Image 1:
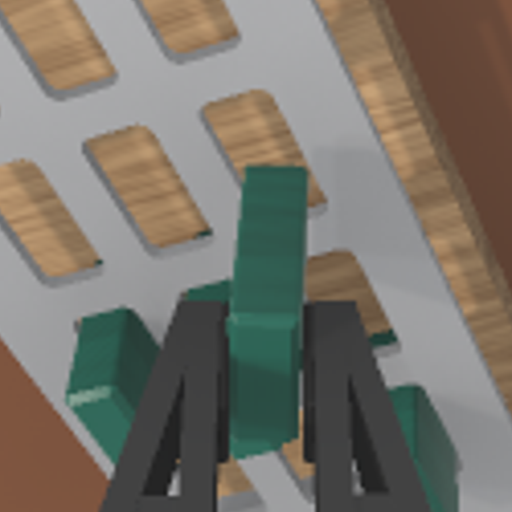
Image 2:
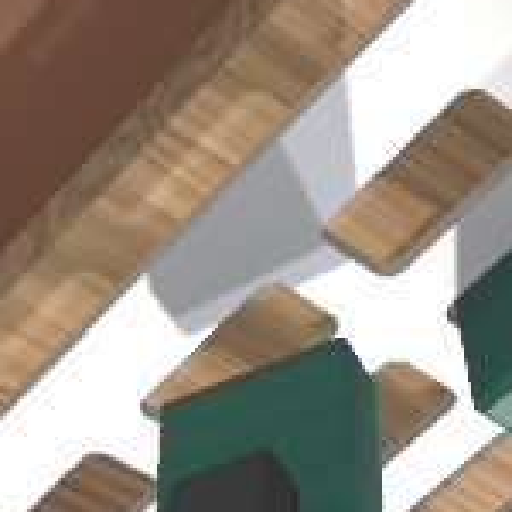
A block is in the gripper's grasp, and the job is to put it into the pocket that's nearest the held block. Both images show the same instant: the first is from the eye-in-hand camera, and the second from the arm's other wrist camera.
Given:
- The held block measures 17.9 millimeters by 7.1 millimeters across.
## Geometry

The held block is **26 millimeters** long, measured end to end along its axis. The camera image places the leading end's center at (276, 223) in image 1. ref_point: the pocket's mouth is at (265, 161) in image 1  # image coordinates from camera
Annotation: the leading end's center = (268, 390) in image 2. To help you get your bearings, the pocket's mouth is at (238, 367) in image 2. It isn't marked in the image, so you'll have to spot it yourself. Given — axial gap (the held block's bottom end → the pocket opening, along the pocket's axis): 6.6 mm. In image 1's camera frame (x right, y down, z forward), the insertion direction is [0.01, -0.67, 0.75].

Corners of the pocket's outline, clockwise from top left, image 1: (193, 107), (267, 85), (333, 212), (263, 231)
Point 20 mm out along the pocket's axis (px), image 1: (253, 281)
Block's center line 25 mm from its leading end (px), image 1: (264, 380)
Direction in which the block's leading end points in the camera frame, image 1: [0.00, -0.63, 0.77]
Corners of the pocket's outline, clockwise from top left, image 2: (131, 409), (270, 275), (347, 324), (208, 452)
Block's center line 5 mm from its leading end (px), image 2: (268, 430)
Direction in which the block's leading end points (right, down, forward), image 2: [-0.06, -0.68, 0.73]
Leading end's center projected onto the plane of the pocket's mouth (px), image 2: (264, 340)
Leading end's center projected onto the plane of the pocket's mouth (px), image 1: (279, 185)
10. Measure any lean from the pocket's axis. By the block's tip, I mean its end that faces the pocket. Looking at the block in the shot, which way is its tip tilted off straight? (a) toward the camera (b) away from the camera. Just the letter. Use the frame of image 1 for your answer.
b
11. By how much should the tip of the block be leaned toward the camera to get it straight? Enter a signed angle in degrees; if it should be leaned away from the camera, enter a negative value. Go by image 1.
2.4°
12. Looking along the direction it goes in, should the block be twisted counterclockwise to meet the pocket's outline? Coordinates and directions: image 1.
Yes.
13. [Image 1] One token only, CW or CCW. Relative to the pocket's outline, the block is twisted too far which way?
CW
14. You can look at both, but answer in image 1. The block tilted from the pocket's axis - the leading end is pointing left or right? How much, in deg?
Left, 0.5°
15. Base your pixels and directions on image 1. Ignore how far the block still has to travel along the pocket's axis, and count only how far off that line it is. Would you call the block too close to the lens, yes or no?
No
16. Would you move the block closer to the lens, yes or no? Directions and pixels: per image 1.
Yes
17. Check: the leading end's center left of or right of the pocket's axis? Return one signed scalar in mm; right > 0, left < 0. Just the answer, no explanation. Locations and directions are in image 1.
1.9
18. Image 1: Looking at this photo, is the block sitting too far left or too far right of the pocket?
It's sitting too far right.
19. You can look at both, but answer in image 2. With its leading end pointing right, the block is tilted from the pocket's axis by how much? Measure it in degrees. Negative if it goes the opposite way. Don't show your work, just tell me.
2.4
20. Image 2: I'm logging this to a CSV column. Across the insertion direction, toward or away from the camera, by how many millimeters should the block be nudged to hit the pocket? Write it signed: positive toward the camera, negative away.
-3.0
